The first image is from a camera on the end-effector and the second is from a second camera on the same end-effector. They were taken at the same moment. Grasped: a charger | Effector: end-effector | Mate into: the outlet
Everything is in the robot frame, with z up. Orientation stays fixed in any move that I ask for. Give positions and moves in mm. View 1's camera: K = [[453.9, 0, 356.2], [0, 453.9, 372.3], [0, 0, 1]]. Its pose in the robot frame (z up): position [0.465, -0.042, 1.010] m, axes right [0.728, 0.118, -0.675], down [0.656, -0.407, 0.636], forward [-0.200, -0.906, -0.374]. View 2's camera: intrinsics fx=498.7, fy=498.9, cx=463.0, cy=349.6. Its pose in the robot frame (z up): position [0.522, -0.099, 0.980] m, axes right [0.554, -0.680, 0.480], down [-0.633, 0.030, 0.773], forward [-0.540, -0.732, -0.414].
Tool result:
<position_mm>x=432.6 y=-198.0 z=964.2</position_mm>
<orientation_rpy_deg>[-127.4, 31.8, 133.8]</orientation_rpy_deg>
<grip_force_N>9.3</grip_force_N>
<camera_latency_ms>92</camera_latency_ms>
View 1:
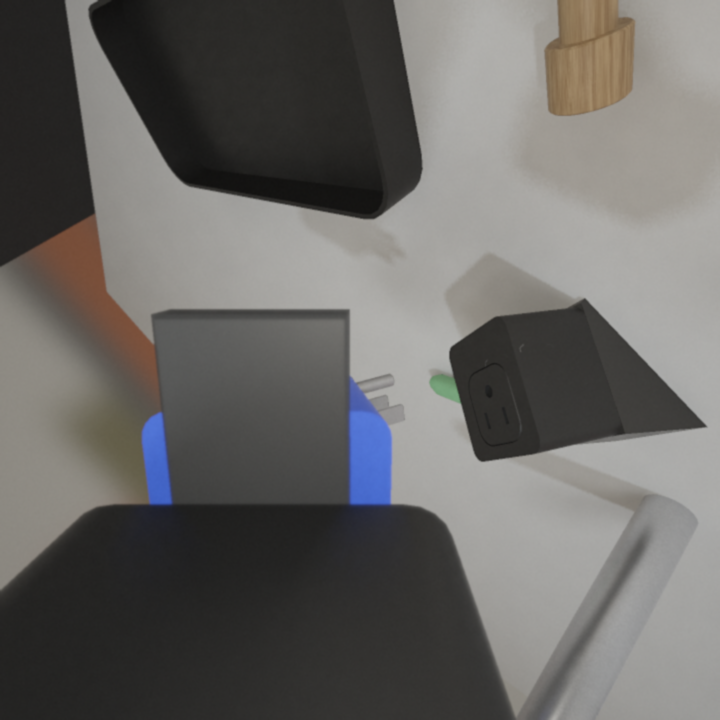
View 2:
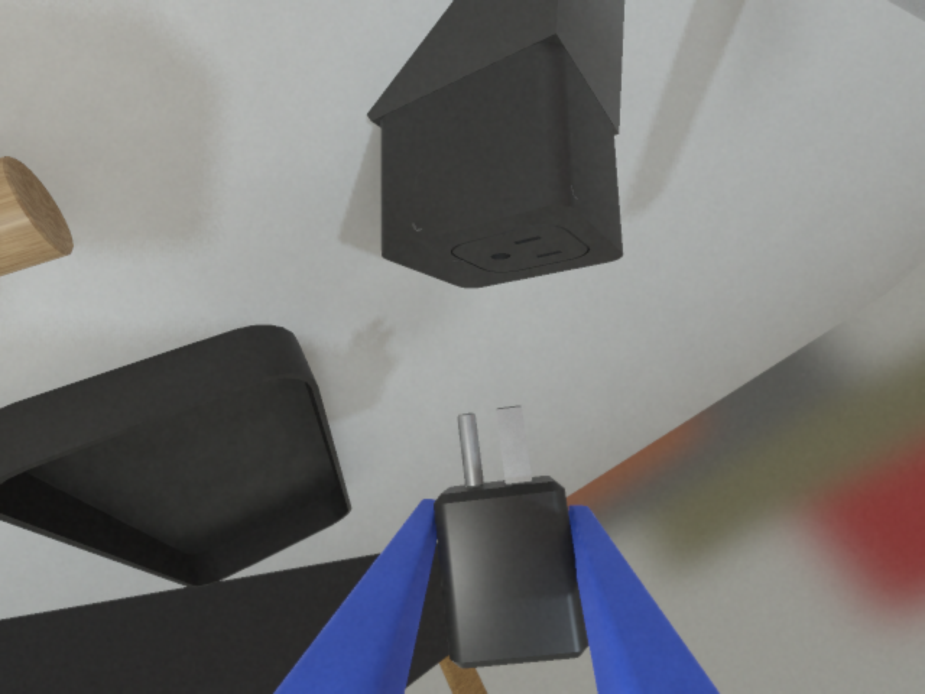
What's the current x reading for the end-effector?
432.6 mm
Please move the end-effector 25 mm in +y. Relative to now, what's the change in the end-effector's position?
x=0.0 y=25.0 z=0.0
